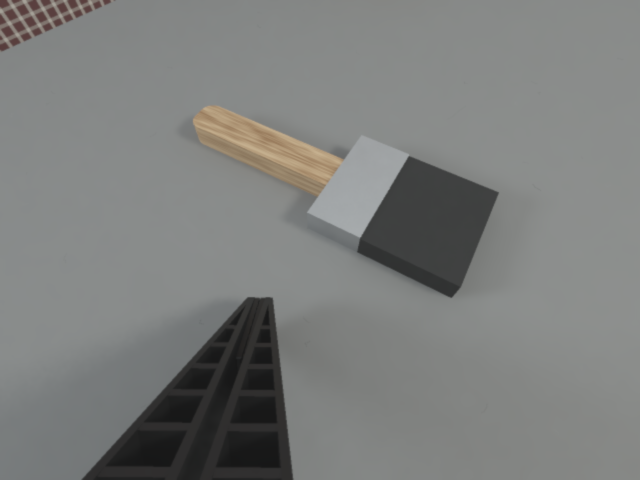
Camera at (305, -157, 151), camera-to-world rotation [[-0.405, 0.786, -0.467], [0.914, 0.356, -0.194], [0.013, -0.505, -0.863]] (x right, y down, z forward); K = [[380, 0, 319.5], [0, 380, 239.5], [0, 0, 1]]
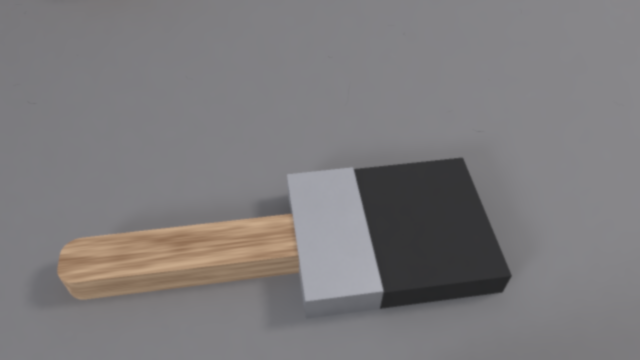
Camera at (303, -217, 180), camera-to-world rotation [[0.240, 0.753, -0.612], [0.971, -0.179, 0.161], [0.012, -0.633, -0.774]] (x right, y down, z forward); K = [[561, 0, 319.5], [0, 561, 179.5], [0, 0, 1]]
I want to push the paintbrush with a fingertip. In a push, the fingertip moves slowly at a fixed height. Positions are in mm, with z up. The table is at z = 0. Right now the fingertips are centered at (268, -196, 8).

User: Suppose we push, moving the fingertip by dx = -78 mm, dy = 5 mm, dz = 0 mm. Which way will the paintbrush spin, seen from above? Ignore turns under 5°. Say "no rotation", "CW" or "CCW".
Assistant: CW
